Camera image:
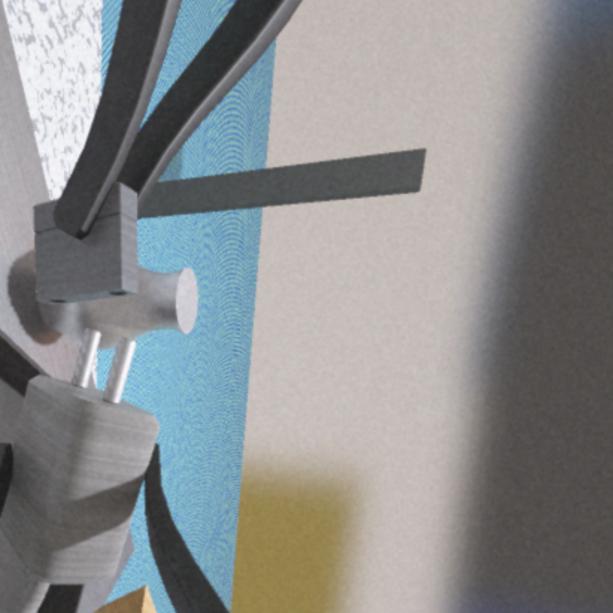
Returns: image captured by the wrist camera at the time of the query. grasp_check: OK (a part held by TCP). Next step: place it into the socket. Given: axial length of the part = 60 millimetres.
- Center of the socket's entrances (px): (85, 297)
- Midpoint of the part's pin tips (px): (109, 333)
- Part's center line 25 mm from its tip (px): (83, 429)
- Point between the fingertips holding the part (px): (78, 453)
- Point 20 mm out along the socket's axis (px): (87, 376)
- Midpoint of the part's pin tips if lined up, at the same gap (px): (86, 336)
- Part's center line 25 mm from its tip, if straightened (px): (111, 433)
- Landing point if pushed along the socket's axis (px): (109, 293)

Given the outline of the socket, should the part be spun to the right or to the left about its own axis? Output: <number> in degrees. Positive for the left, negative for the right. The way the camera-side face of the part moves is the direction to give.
-27

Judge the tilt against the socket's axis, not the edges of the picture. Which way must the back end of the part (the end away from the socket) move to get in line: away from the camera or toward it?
Toward it

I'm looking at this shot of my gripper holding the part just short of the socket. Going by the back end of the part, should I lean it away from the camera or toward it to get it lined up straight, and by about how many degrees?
Toward the camera, 5°

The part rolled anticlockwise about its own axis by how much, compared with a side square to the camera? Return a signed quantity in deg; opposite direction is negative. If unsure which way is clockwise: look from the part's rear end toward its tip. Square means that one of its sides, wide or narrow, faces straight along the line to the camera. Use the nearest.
-28

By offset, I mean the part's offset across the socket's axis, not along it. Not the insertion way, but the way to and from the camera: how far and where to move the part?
4.8 mm farther from the camera

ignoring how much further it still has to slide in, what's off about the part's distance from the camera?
it's too close

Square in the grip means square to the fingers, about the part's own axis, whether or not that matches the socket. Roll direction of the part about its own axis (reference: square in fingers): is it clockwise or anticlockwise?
Clockwise

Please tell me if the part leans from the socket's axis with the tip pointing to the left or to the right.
Right

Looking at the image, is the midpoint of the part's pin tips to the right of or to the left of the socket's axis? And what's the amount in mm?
5.9 mm right
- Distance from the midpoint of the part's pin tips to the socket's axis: 7.6 mm
